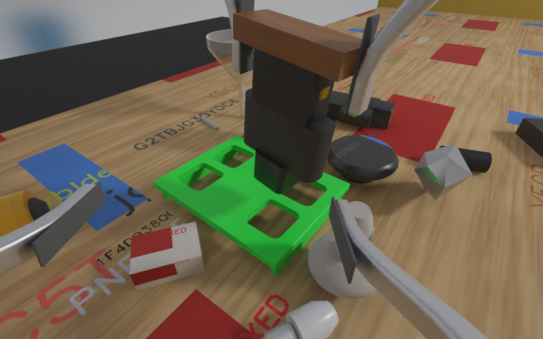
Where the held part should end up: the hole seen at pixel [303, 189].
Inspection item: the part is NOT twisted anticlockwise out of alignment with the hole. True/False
True
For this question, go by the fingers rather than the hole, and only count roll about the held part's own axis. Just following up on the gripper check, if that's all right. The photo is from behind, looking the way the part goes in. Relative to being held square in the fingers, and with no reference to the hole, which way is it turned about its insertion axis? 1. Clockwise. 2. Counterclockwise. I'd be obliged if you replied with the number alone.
1
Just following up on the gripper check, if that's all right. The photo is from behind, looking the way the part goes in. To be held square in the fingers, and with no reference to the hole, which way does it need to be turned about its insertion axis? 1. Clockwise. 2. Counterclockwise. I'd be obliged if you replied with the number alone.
2
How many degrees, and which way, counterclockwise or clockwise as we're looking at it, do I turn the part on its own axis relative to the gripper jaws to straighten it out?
5 degrees counterclockwise
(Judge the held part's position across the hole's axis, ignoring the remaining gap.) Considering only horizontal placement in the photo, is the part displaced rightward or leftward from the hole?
It's displaced leftward.
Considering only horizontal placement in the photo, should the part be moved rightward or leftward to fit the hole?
It should be moved rightward.
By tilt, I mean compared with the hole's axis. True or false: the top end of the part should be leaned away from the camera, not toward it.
True
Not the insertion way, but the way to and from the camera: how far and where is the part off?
13.7 mm too close to the camera
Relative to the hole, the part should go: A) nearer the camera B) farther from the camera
B
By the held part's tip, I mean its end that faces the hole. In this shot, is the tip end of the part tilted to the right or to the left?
It's tilted to the left.
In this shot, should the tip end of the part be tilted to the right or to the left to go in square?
It should be tilted to the right.
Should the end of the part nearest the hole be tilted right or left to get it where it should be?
right
